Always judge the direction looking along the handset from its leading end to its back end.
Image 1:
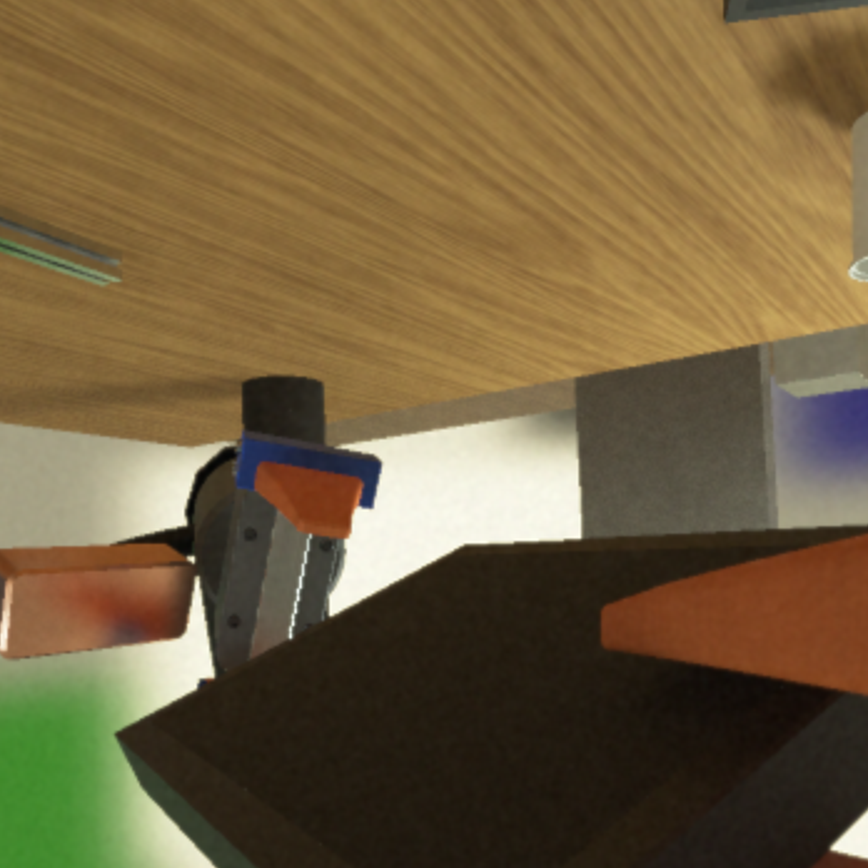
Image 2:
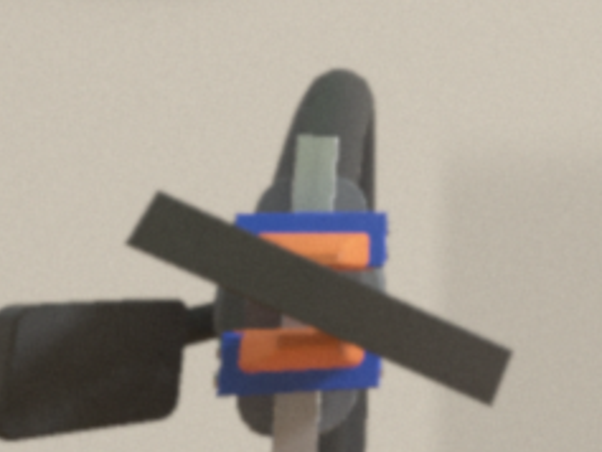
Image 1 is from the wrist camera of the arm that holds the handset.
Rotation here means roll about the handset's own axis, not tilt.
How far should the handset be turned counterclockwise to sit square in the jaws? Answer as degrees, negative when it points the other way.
+24.2
